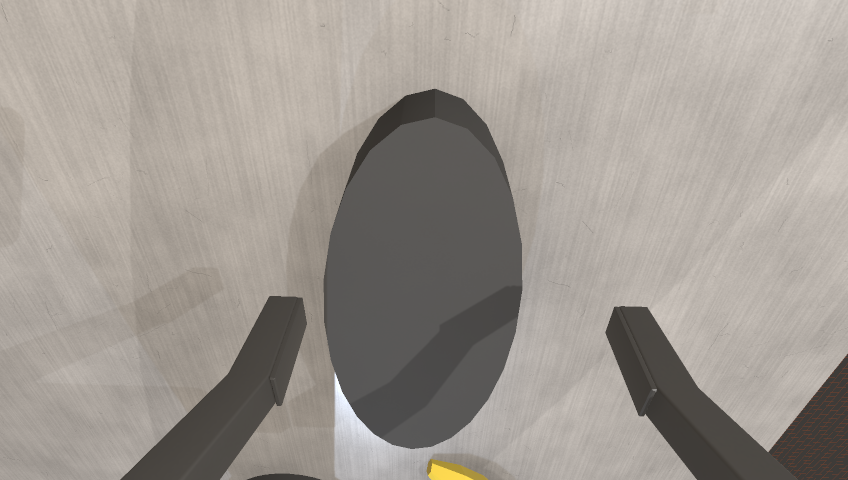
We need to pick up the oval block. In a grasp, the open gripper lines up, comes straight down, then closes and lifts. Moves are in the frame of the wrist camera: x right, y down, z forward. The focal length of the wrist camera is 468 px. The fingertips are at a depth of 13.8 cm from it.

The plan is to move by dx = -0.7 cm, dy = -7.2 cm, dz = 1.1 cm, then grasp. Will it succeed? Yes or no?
No

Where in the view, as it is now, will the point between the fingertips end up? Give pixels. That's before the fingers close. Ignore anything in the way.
[432, 84]

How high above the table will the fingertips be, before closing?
0.9 cm
